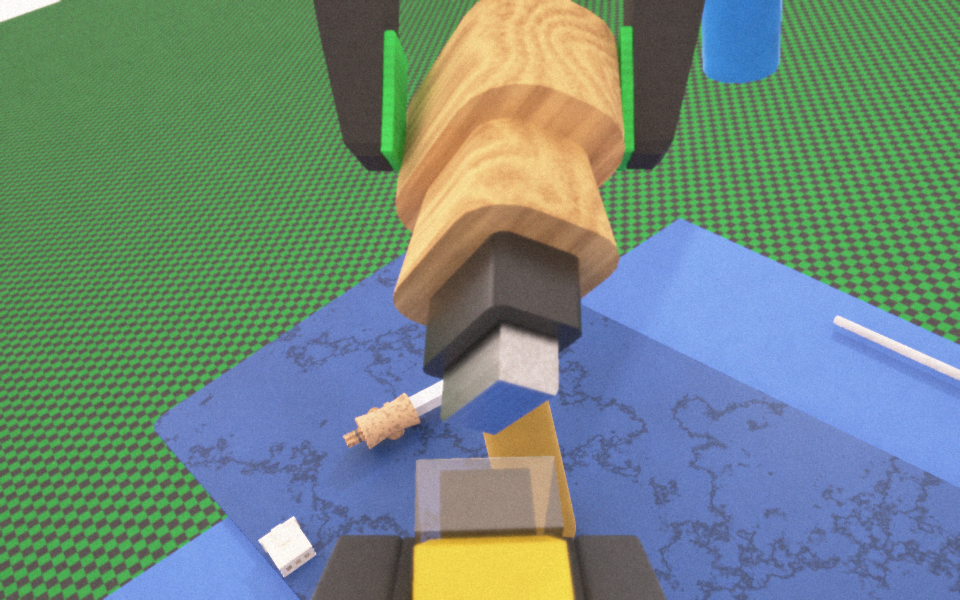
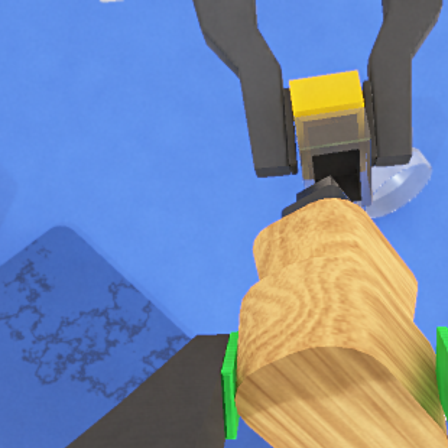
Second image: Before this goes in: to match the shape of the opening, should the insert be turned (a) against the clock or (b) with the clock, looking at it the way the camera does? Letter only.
b
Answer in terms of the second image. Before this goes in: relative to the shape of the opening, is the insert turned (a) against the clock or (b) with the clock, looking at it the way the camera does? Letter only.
a
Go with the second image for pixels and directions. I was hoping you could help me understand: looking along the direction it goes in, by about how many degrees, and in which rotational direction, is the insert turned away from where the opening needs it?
27° counterclockwise
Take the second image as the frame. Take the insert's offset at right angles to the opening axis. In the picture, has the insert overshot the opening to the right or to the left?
It has overshot to the left.
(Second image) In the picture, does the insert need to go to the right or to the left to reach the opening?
It needs to go to the right.
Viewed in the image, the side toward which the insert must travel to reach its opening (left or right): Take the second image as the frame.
Right
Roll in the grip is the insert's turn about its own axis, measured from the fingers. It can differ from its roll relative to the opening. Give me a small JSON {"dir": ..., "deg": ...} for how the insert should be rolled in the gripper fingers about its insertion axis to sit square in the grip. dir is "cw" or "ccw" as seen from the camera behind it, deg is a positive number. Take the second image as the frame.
{"dir": "cw", "deg": 32}
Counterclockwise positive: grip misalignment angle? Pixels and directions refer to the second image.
+32°
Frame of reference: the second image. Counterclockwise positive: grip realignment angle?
-32°
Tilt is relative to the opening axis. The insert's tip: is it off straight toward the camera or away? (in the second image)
Away, by 15°.
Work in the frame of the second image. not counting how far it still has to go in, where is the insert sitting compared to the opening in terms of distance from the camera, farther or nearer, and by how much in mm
nearer, 5.6 mm
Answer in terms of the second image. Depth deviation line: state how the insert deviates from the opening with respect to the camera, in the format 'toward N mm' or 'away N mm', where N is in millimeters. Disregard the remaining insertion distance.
toward 5.6 mm
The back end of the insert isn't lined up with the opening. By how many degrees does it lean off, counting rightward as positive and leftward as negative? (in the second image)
-4°
